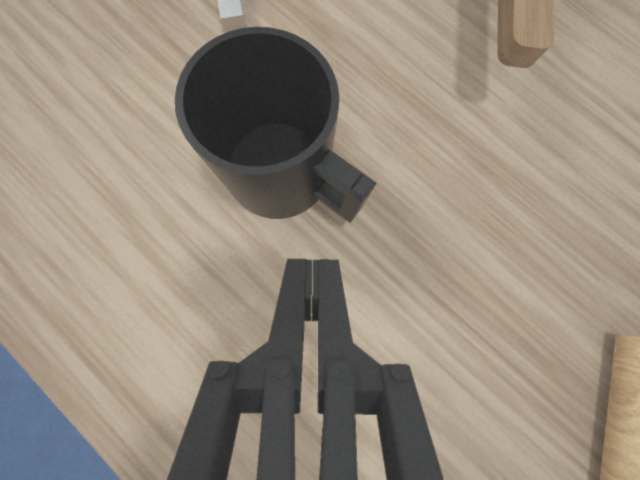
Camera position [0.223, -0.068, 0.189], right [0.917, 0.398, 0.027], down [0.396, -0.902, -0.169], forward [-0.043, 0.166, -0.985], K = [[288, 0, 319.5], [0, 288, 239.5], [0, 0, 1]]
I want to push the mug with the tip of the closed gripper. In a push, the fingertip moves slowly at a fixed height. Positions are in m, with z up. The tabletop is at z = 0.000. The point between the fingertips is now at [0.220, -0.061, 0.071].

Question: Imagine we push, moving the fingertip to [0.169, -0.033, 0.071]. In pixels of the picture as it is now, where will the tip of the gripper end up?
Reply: [228, 164]

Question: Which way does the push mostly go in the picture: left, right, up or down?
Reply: up

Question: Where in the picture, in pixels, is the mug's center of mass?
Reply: [280, 152]

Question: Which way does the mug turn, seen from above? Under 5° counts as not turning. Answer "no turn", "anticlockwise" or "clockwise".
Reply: clockwise

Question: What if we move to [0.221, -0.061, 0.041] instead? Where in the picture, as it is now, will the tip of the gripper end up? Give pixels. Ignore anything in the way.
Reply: [313, 274]

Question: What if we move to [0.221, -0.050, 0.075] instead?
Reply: [324, 245]

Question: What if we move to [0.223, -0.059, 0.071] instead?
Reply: [319, 269]

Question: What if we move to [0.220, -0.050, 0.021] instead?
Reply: [319, 259]

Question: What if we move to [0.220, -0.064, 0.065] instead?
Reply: [309, 278]

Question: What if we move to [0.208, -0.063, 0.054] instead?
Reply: [286, 266]

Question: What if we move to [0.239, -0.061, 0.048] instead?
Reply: [346, 290]

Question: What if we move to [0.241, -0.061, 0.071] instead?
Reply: [359, 291]
